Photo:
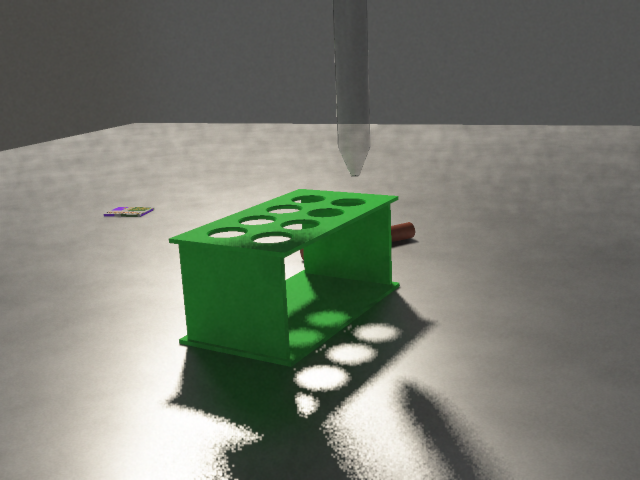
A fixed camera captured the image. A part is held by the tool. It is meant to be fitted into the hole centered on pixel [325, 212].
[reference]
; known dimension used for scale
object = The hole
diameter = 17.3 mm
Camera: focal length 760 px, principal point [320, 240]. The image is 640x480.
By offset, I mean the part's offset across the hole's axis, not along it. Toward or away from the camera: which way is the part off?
Toward the camera
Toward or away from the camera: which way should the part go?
Away from the camera
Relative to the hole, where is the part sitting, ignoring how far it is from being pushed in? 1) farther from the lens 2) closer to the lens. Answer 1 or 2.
2
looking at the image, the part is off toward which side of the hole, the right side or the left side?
the right side
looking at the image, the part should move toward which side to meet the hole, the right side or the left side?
the left side
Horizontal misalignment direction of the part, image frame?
right
